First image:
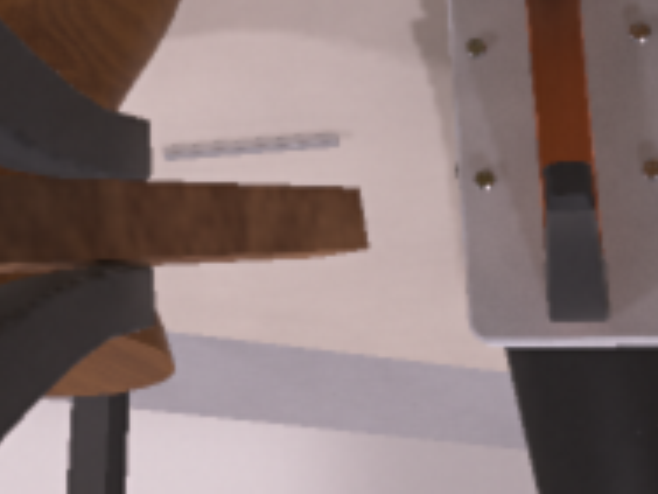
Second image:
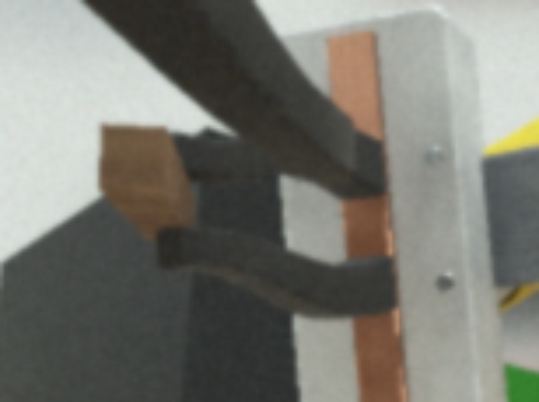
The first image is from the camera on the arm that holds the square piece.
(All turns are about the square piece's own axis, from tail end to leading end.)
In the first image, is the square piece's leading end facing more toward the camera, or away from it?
Away

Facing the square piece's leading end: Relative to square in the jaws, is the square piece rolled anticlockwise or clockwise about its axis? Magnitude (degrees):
8 degrees clockwise

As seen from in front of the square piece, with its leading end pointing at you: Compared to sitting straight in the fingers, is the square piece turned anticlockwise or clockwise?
Clockwise
